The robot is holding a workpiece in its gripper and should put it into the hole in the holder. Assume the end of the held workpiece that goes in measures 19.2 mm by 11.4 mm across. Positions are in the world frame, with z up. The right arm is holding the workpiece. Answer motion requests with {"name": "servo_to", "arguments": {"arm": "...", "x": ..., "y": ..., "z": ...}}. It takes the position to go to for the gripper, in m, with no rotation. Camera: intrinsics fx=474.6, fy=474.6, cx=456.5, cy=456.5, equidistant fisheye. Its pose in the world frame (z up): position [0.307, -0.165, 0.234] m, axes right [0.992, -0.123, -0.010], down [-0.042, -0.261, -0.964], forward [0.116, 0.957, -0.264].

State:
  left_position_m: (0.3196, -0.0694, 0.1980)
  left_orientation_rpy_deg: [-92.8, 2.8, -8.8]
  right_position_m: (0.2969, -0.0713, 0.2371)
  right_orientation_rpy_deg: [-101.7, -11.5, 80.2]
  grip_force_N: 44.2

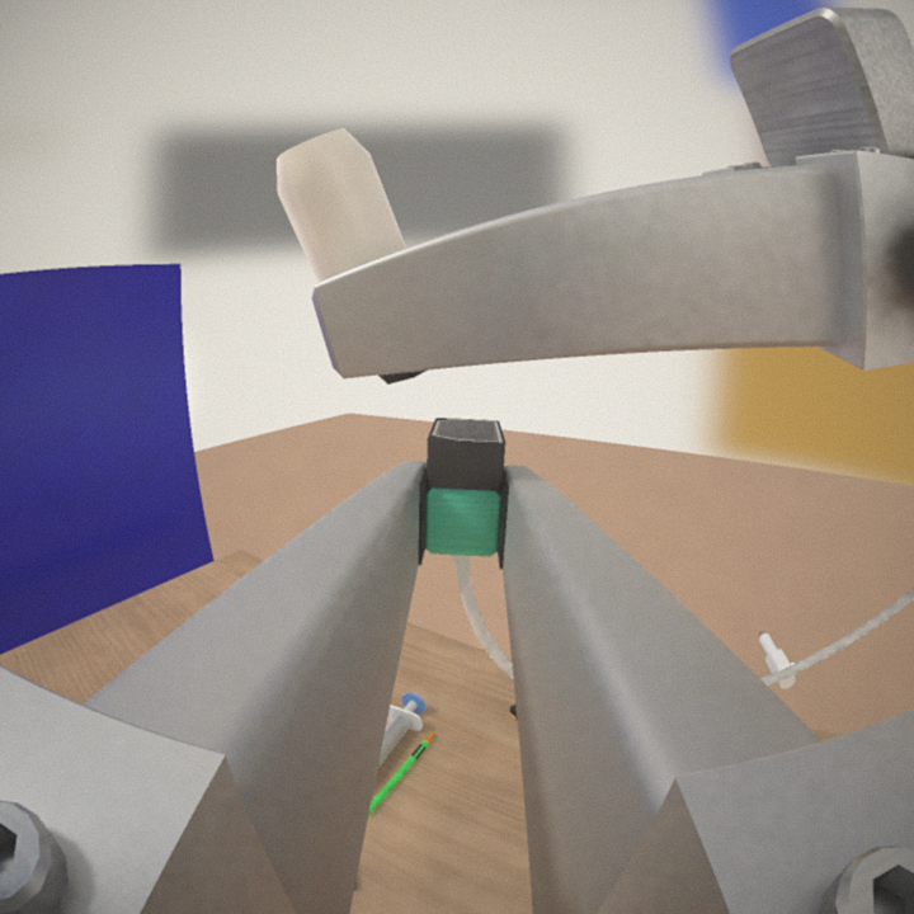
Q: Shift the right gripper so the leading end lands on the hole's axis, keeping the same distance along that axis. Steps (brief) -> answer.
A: Now at (0.2969, -0.0713, 0.2371)
Move by (0.0136, -0.0024, -0.0007)
x: 0.2969 + 0.0136 = 0.3105
y: -0.0713 - 0.0024 = -0.0737
z: 0.2371 - 0.0007 = 0.2364
So: {"name": "servo_to", "arguments": {"arm": "right", "x": 0.3105, "y": -0.0737, "z": 0.2364}}
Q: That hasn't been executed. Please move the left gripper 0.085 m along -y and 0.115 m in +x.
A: {"name": "servo_to", "arguments": {"arm": "left", "x": 0.4346, "y": -0.1544, "z": 0.1980}}
